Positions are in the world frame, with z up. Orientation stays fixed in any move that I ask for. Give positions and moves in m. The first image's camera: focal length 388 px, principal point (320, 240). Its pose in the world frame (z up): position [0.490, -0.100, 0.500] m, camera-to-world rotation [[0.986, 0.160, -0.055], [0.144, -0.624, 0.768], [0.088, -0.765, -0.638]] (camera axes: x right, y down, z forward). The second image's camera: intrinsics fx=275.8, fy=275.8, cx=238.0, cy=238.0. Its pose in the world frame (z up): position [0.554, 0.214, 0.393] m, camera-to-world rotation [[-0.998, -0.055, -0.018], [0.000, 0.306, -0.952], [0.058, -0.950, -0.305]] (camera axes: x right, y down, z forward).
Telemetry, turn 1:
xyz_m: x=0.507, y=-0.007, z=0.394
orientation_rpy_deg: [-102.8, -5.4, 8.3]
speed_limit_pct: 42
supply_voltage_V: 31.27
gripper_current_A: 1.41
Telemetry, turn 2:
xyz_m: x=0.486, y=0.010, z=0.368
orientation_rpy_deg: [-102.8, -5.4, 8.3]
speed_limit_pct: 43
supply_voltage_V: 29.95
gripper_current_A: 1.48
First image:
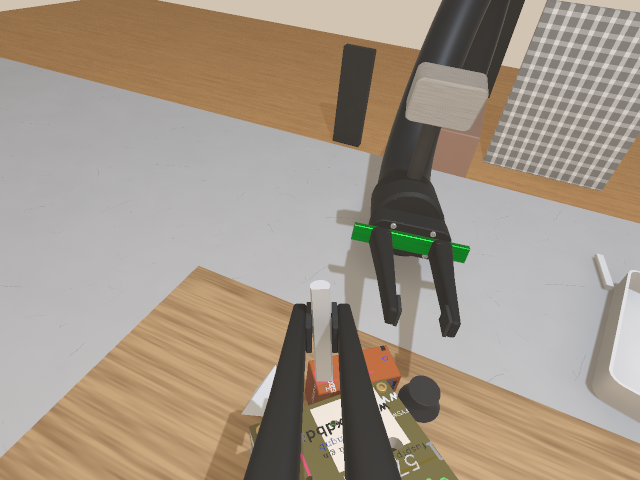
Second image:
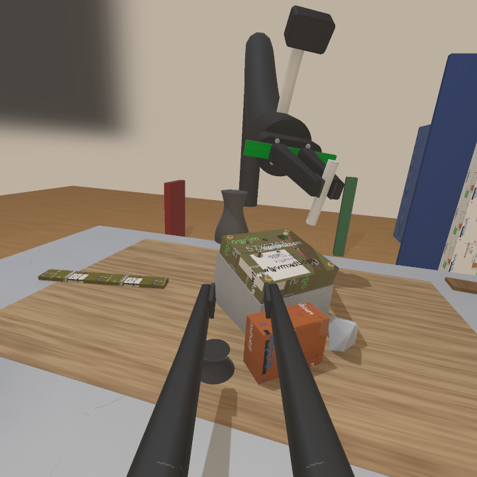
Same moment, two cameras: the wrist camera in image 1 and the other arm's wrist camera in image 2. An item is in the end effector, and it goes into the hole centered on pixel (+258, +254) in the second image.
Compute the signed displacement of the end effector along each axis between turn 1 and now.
x=-0.021, y=0.017, z=-0.026
